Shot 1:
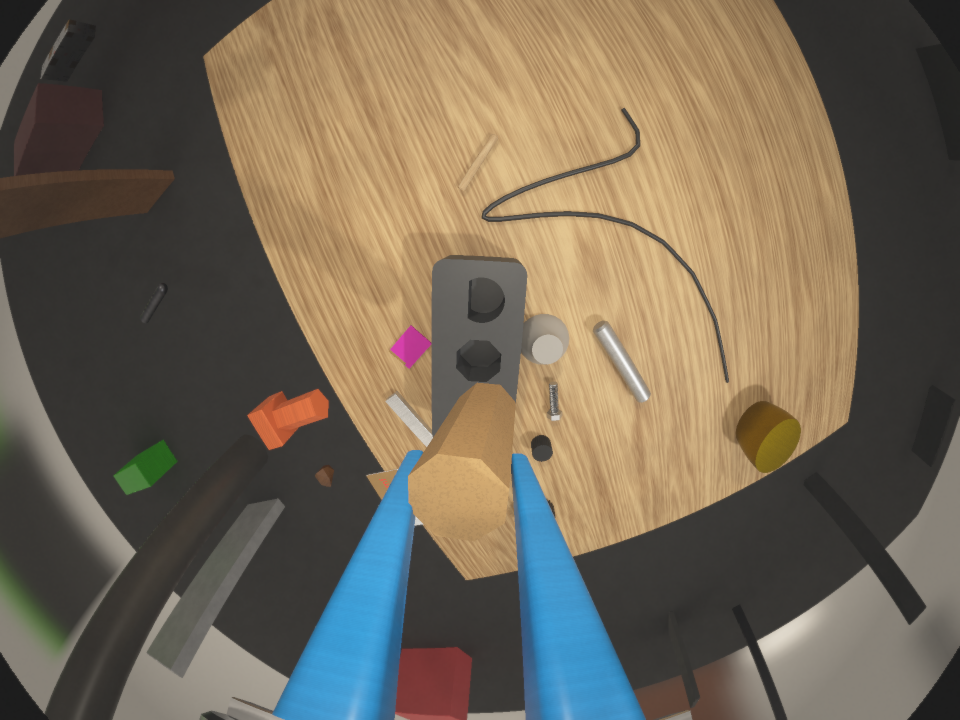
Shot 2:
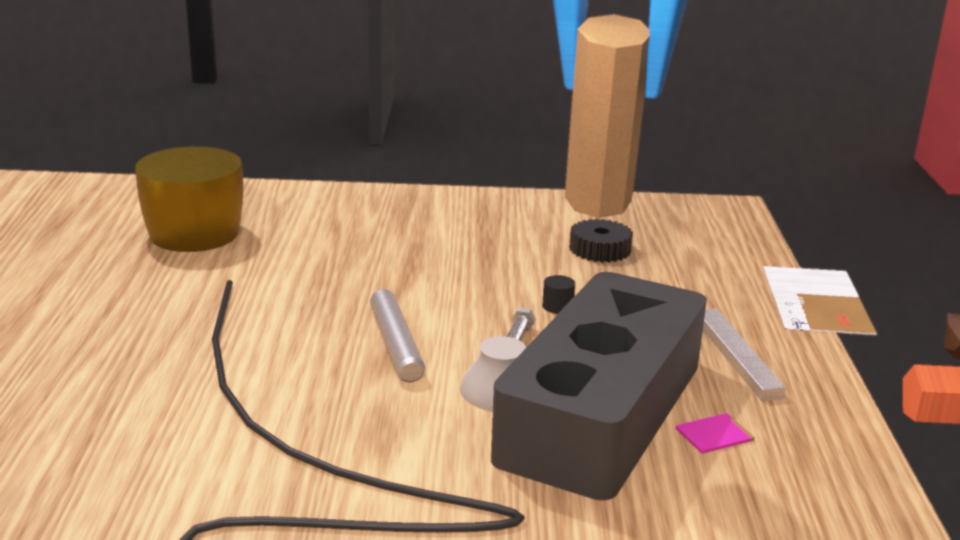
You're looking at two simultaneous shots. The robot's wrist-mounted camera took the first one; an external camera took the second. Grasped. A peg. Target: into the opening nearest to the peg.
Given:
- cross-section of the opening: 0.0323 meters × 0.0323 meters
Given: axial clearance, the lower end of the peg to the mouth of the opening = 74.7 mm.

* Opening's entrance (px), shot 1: (478, 361)
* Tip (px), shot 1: (486, 410)
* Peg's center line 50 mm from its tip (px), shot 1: (473, 449)
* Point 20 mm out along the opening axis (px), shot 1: (476, 372)
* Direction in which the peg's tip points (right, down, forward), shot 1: [0.12, -0.16, 0.98]
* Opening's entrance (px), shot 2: (603, 337)
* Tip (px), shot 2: (598, 199)
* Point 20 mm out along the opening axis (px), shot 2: (606, 302)
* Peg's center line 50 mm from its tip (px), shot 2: (607, 107)
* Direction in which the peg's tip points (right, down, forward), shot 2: [-0.02, 0.79, 0.61]
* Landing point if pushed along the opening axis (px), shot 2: (586, 335)
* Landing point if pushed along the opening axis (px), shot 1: (489, 360)

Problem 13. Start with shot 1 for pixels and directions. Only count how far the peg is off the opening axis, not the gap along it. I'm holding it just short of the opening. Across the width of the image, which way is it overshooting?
To the right.

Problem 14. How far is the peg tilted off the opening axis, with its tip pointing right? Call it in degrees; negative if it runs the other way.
+5

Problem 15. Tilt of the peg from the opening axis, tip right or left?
Right

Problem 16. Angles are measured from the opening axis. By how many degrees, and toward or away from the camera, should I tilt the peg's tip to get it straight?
11 degrees, toward the camera.

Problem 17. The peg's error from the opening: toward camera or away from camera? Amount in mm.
Toward camera, 2.0 mm.

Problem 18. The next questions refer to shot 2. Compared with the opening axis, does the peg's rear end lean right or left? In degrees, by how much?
Right, 1 degree

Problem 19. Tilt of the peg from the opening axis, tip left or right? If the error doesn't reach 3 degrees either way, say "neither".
neither
